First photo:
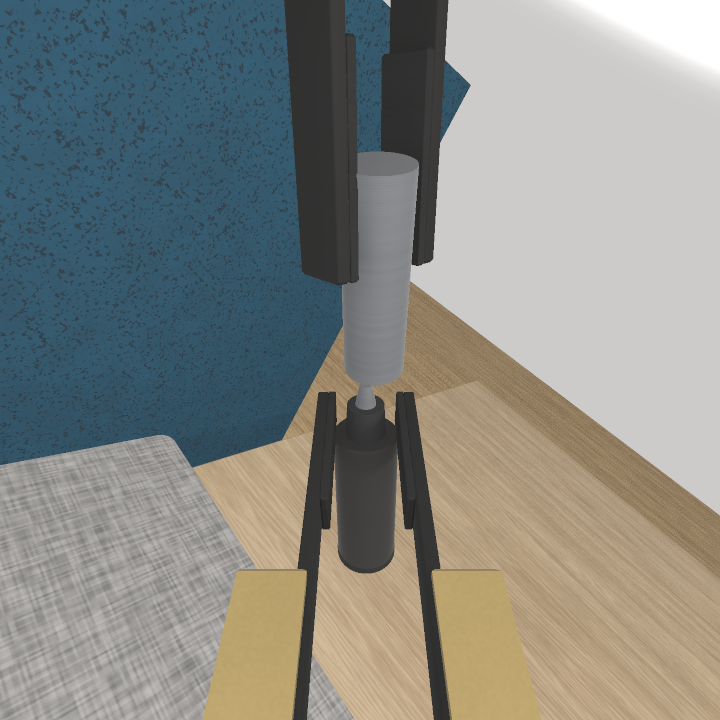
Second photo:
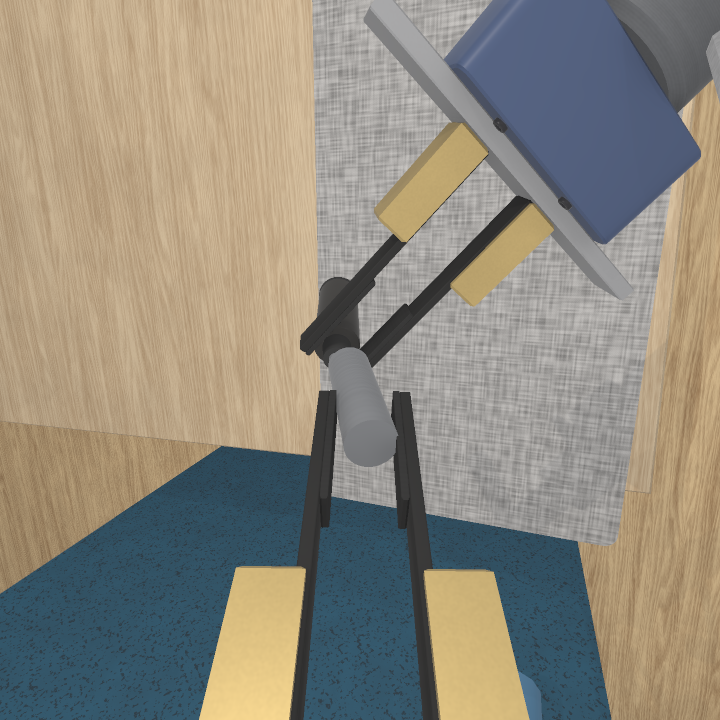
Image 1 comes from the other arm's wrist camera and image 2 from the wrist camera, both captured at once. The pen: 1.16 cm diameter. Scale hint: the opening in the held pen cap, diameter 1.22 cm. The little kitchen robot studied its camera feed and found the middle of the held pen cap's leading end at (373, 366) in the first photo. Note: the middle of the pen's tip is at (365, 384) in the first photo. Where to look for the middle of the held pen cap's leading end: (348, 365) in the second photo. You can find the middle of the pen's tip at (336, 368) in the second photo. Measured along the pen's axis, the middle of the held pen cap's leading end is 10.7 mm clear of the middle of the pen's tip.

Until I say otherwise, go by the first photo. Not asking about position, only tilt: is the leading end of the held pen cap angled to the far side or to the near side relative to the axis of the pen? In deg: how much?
11° to the far side
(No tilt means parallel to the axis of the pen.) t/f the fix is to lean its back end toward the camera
false
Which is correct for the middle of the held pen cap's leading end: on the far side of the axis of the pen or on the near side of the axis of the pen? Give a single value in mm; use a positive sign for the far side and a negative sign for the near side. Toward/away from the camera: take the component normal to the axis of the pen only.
-9.1
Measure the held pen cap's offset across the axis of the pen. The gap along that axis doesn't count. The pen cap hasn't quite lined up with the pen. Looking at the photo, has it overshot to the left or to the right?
It has overshot to the right.
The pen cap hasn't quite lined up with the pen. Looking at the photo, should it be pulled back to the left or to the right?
It should be pulled back to the left.
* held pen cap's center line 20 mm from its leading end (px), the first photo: (375, 296)
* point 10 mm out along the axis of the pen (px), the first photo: (365, 351)
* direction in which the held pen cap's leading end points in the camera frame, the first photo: [0.00, 0.77, 0.64]
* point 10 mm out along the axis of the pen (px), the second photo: (335, 383)
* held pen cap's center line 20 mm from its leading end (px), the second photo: (356, 393)
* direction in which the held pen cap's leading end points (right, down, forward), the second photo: [-0.14, -0.41, 0.90]
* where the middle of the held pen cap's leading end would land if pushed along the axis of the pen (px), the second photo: (348, 350)
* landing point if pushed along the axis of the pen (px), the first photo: (373, 403)
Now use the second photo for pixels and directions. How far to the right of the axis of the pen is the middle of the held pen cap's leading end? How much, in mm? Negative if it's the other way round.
4.6
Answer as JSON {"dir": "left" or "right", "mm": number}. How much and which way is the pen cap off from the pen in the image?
{"dir": "right", "mm": 4.6}
